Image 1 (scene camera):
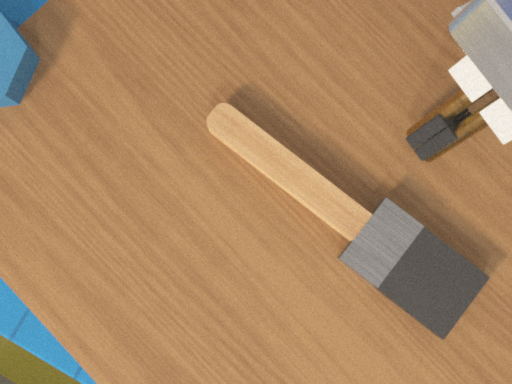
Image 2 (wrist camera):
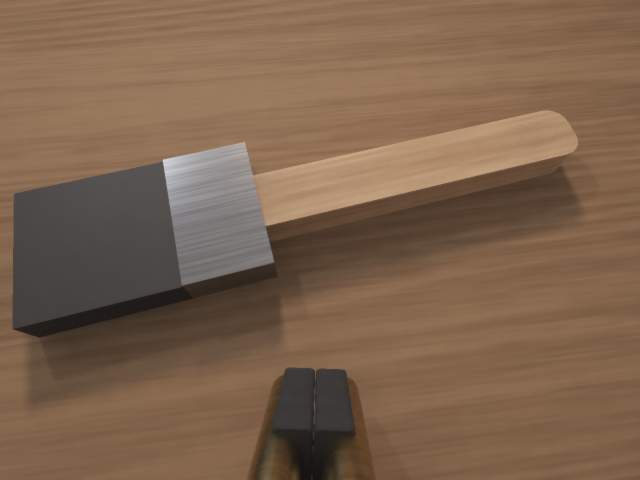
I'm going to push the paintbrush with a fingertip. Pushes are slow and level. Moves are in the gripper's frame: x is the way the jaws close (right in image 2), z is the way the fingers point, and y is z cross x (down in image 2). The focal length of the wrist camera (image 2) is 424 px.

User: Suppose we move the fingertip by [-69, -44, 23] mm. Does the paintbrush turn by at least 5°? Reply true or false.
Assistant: true

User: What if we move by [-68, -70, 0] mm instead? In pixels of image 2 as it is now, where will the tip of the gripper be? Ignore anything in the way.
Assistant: [49, 125]

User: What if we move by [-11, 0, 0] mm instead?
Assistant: [272, 406]

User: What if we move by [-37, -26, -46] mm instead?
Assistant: [65, 379]
